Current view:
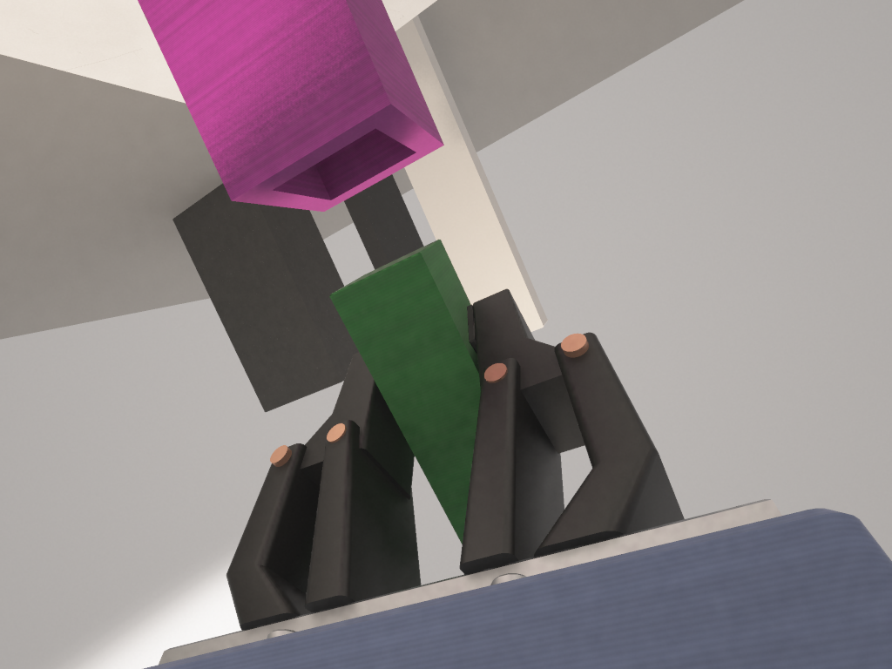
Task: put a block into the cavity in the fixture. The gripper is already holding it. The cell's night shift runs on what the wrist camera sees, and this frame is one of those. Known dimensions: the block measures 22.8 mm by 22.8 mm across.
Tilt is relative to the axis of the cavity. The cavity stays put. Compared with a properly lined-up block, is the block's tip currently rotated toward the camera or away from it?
The tip is rotated 8° toward the camera.
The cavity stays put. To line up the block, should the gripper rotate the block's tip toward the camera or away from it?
Rotate the tip 8° away from the camera.
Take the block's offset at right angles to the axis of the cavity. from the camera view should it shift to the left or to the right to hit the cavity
to the right
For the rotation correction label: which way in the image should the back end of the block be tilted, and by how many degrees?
Left, 2°
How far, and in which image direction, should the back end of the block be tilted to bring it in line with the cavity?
2° to the left
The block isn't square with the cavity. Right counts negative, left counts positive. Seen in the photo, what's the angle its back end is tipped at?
-2°
